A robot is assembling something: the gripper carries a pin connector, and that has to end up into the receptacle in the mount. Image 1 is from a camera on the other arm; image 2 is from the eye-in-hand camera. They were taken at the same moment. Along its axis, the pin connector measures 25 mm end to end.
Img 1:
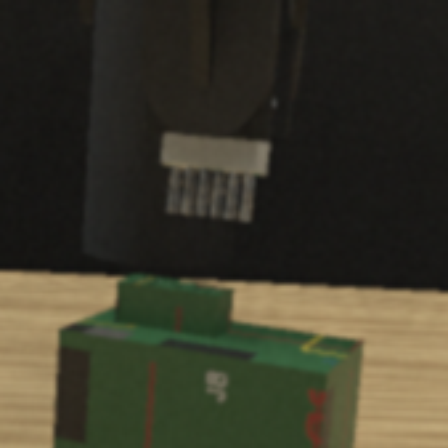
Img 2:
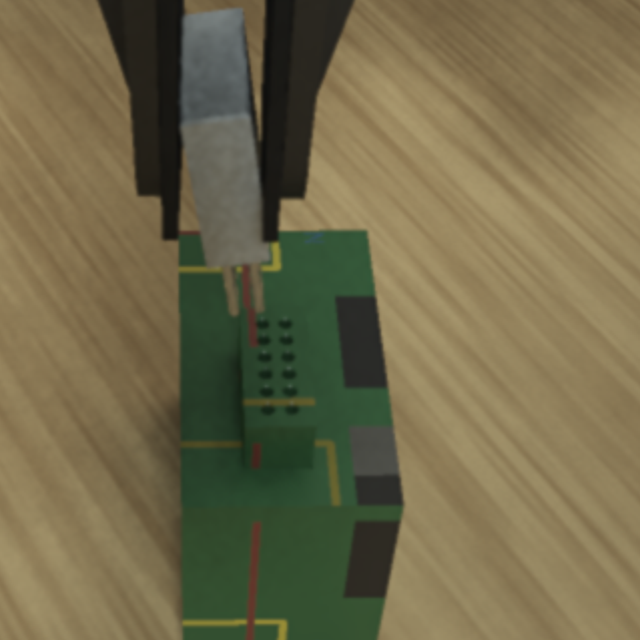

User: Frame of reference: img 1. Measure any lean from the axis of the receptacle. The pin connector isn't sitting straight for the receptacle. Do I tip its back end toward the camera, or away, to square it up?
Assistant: Toward
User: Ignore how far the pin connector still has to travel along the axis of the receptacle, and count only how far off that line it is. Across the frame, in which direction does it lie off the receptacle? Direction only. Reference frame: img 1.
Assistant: right
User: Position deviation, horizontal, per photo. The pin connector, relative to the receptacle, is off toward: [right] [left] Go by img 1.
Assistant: Right
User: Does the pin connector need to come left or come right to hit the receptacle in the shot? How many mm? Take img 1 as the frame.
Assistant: Left, 4.4 mm
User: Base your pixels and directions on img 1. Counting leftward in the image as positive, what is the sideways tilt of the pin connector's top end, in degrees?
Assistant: -3°
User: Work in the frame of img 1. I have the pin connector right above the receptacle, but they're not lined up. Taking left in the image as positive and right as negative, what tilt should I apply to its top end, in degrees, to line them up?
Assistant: 3°
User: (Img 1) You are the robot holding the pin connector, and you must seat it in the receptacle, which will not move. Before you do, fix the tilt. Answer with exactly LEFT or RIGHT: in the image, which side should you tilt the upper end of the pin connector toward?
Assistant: LEFT
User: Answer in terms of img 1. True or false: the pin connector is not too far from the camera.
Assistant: False
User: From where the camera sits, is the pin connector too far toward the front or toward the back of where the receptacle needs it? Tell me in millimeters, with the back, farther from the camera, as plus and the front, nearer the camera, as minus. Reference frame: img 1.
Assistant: +2.3 mm
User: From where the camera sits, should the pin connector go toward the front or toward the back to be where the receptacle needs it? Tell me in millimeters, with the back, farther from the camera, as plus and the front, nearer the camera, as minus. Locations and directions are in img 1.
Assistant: -2.3 mm
